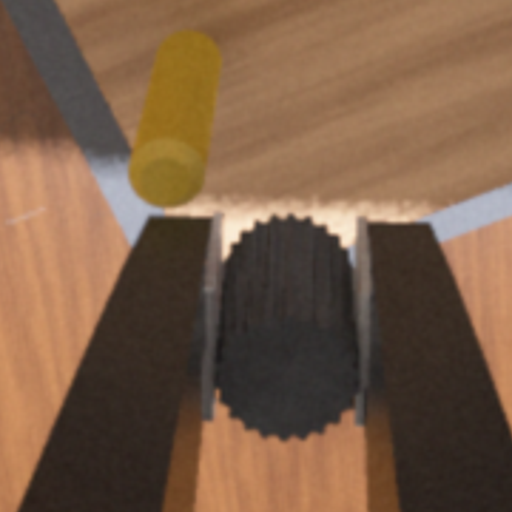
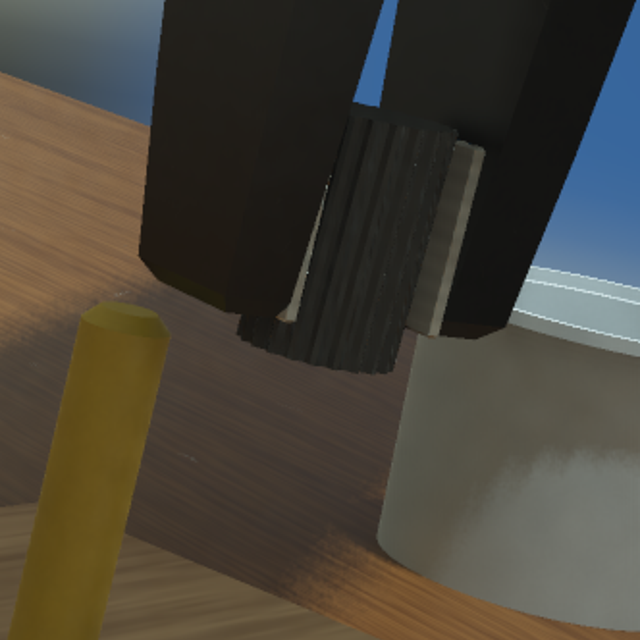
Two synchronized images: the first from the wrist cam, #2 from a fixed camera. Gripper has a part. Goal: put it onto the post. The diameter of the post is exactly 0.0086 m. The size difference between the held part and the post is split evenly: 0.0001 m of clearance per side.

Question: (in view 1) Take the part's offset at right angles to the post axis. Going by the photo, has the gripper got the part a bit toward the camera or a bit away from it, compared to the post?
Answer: A bit away from the camera, 9.5 mm.
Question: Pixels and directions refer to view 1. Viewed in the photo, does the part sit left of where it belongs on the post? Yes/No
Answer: No
